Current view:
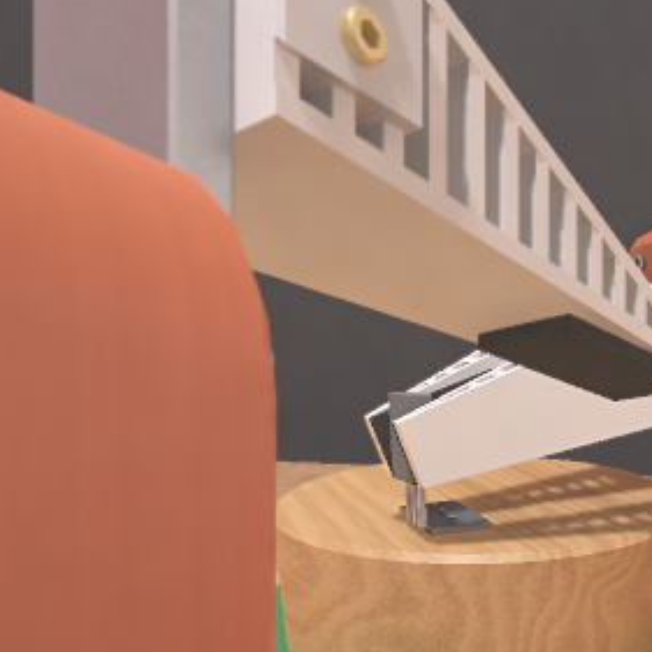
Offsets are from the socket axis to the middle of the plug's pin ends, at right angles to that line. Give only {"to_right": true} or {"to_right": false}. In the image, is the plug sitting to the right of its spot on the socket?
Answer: {"to_right": false}
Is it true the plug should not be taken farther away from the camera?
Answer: No
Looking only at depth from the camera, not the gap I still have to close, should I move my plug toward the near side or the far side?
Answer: Toward the far side.
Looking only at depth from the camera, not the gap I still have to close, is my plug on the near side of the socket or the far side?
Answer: It's on the near side.
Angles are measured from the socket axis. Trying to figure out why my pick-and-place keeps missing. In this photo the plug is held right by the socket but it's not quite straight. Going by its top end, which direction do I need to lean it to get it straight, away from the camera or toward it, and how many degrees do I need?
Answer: Toward the camera, 6°
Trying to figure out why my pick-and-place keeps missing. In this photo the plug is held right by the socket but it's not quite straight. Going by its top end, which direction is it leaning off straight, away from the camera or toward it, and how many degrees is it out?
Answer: Away from the camera, 6°
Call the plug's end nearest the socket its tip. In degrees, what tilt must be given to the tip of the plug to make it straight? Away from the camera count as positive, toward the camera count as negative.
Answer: +6°
